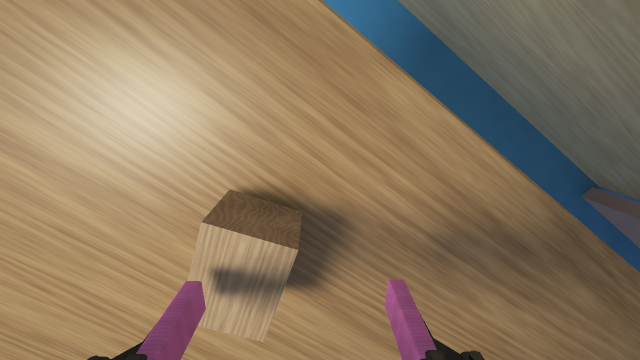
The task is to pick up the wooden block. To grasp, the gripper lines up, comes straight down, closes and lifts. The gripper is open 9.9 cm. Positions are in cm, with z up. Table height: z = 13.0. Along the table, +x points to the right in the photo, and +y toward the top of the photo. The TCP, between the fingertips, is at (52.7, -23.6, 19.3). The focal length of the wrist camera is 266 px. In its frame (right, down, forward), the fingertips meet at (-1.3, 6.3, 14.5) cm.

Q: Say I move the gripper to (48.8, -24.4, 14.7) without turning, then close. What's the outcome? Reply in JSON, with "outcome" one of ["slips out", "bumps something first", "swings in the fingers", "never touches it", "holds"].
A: {"outcome": "holds"}

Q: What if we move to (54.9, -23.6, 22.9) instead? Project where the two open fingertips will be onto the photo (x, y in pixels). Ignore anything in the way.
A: (223, 359) and (461, 355)
